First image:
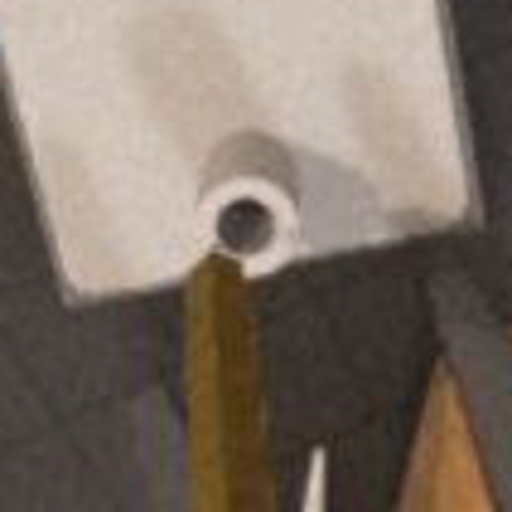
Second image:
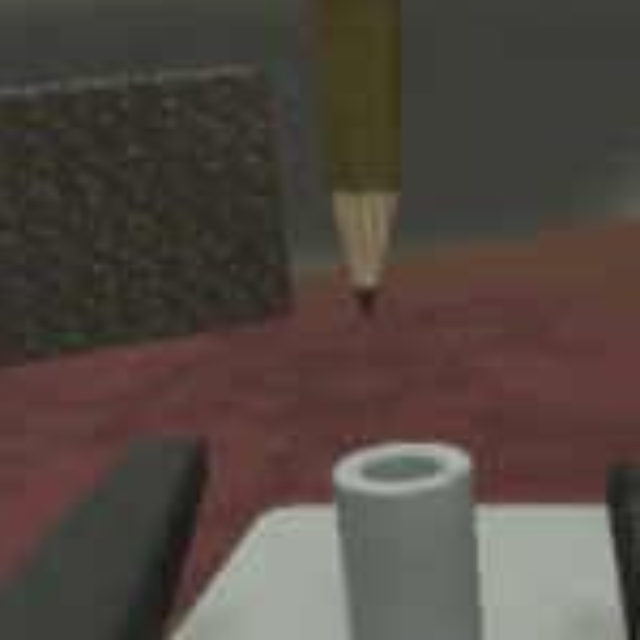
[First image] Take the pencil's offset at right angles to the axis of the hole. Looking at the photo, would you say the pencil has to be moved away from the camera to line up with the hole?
Yes
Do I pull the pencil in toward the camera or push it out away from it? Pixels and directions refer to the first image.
Push it out away from the camera, 3.3 mm.
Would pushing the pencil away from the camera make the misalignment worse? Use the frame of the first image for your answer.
No
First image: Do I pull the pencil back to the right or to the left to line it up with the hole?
right
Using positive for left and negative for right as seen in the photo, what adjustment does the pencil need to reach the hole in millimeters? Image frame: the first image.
-5.3 mm
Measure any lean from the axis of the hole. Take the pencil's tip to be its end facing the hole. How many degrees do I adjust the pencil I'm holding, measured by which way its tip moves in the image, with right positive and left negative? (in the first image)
3°
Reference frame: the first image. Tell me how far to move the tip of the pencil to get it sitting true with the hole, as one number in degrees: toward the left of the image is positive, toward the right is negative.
-3°
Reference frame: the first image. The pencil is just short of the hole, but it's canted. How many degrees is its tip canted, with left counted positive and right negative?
+3°
